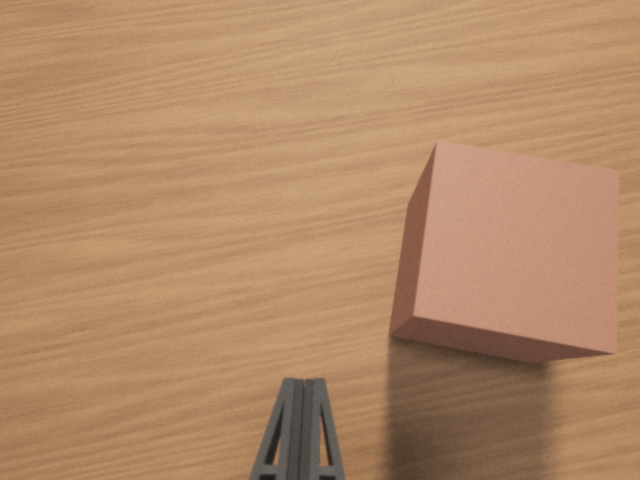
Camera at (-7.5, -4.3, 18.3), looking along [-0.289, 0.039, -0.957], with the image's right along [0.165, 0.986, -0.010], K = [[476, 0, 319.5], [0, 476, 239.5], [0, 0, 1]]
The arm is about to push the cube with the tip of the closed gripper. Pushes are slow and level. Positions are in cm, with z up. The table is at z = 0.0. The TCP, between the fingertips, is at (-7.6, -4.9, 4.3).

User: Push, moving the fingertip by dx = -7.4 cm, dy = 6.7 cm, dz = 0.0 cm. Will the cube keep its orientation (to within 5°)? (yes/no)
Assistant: no

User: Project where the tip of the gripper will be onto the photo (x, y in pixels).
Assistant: (469, 119)

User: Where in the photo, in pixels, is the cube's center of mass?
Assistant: (489, 263)

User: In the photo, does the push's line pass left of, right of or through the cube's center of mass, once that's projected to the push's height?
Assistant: Left of it

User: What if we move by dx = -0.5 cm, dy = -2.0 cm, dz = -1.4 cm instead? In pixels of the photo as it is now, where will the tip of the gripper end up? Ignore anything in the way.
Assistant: (241, 378)
